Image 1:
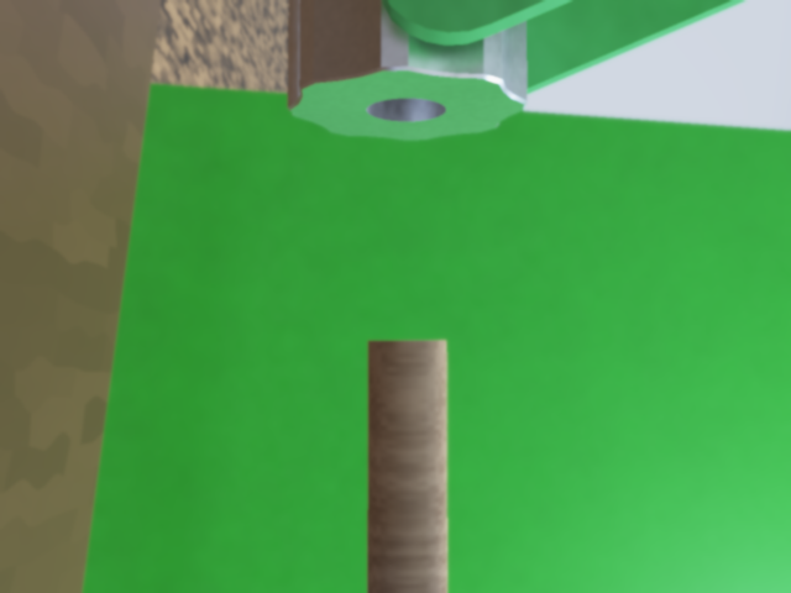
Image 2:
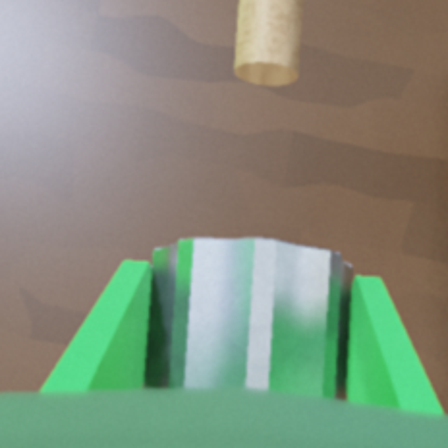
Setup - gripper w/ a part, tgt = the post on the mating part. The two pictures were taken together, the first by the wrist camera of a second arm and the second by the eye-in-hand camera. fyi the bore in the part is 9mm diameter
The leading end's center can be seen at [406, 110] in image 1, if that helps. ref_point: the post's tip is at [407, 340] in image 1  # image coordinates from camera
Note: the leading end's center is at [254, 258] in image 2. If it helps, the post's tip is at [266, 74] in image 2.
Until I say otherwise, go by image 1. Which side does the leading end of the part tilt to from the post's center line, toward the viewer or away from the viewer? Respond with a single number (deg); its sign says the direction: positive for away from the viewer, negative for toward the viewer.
0
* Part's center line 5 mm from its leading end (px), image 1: [406, 66]
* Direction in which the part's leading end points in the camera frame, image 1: [0.00, 1.00, -0.05]
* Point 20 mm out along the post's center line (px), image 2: [257, 216]
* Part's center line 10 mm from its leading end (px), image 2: [249, 332]
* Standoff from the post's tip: 26 mm
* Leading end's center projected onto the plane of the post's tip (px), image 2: [266, 74]
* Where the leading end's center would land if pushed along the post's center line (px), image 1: [406, 340]

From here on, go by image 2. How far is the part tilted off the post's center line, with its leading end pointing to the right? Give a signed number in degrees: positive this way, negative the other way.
0

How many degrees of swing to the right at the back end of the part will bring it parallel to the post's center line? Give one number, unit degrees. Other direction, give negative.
0
